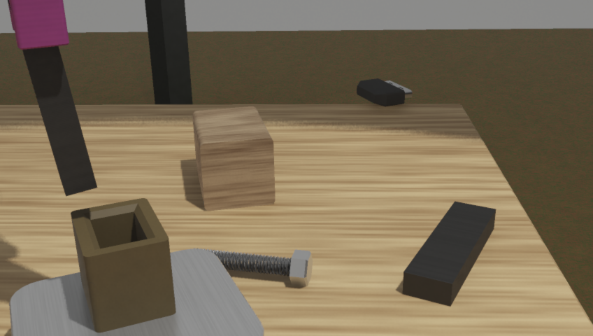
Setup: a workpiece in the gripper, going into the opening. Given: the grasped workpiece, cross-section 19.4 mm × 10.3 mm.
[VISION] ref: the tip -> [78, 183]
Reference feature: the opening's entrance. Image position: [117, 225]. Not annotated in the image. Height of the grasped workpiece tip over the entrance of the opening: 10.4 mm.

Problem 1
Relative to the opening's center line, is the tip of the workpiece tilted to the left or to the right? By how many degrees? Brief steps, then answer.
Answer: Tip at [78, 183]
30 mm back along its center line: [54, 98]
If it were straight, that would be at [65, 98]
The difference has a component of 11.5 px to the left
At about 3.25 px/mm, that's 11.5 / 3.25 = 3.5 mm
Its rear end leans asin(3.5 / 30) = 7° that way, so its tip points to the right
Answer: Right, 7°
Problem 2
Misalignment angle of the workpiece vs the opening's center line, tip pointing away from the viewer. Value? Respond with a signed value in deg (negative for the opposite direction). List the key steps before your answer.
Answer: Tip at [78, 183]
30 mm back along its center line: [54, 98]
If it were straight, that would be at [65, 98]
The difference has a component of 1.8 px away from the viewer
At about 0.83 px/mm, that's 1.8 / 0.83 = 2.2 mm
Its rear end leans asin(2.2 / 30) = 4° that way, so its tip points toward the viewer
Answer: -4
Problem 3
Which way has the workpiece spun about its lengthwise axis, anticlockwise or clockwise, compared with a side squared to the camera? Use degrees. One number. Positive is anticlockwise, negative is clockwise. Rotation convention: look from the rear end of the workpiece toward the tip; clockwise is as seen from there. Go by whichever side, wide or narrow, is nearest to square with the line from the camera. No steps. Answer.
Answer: 2
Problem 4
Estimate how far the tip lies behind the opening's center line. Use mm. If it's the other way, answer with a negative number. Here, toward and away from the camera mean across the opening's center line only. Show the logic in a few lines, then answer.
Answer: Tip at [78, 183], opening at [117, 225]
Gap along the axis ≈ 10.4 mm
Pushed straight in, it lands at [82, 211]
Its miss has a component of 18.8 px away from the viewer
Scale that way ≈ 1.26 px/mm
Offset = 18.8 / 1.26 = 14.9 mm
Answer: 14.9
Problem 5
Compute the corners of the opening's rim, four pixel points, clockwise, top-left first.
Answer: [89, 214], [133, 206], [148, 235], [100, 245]
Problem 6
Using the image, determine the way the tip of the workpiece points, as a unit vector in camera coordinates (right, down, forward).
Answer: [0.15, 0.92, 0.35]
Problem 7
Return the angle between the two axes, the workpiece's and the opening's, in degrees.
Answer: 8°
